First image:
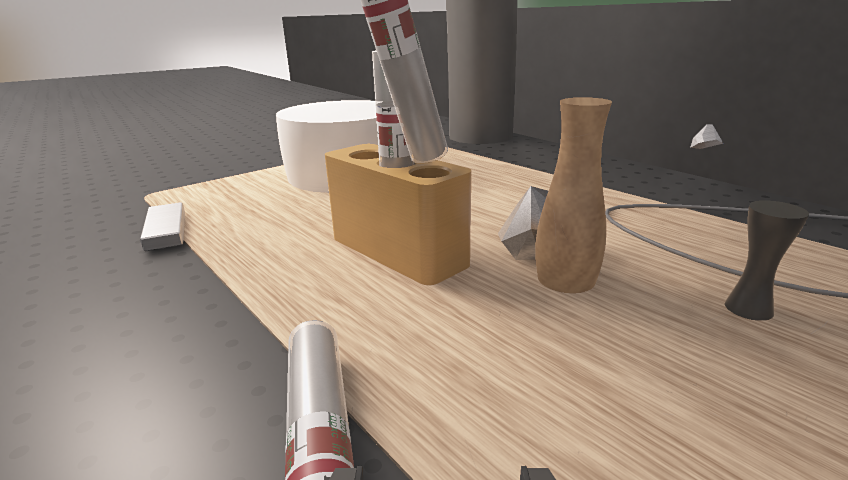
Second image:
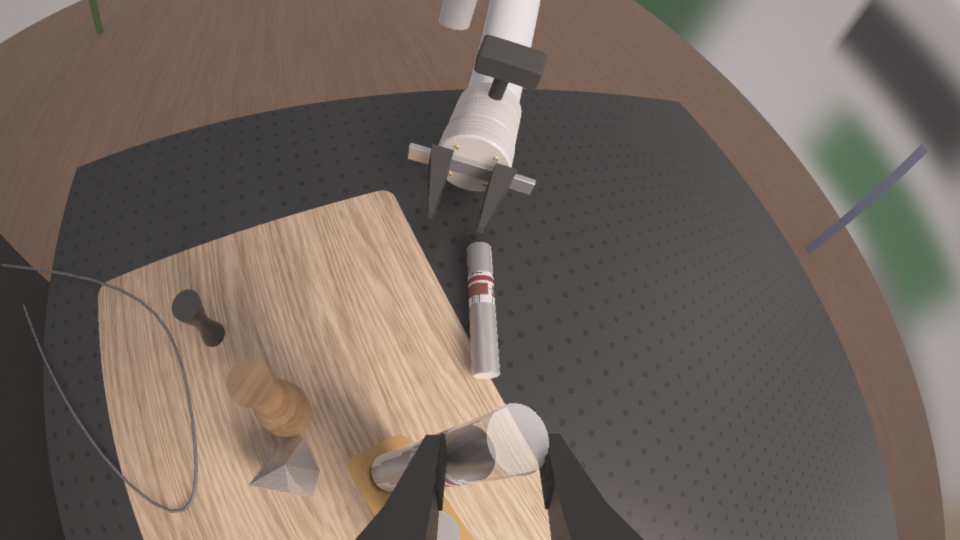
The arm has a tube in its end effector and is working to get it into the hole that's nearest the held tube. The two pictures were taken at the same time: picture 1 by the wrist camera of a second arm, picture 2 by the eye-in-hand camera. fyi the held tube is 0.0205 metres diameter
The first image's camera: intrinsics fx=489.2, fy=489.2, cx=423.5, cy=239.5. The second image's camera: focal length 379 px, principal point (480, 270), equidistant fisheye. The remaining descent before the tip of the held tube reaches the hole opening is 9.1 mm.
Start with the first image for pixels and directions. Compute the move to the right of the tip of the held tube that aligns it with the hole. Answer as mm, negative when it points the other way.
-0.2
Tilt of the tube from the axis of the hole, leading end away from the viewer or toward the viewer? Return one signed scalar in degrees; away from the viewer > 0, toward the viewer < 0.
8.5
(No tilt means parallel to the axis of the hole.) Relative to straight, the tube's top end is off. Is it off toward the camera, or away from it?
toward
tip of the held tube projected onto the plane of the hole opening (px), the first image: (430, 171)
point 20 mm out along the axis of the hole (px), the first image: (429, 134)
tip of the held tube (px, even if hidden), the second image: (389, 472)
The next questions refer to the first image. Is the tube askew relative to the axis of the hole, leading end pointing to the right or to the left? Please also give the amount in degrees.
14.3° right
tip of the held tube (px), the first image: (430, 155)
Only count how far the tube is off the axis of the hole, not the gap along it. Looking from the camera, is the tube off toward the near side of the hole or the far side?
Near side
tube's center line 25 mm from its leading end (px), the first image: (417, 111)
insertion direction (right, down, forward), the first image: [0.03, 0.91, 0.42]
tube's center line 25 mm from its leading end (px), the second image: (406, 468)
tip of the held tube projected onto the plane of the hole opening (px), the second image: (389, 472)
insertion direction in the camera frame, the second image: [-0.26, 0.49, 0.83]
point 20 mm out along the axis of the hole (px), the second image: (390, 474)
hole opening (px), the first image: (430, 171)
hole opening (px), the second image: (389, 473)
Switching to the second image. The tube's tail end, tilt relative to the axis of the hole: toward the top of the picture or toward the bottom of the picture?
up
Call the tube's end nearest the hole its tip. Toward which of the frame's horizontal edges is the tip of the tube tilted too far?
Toward the bottom edge
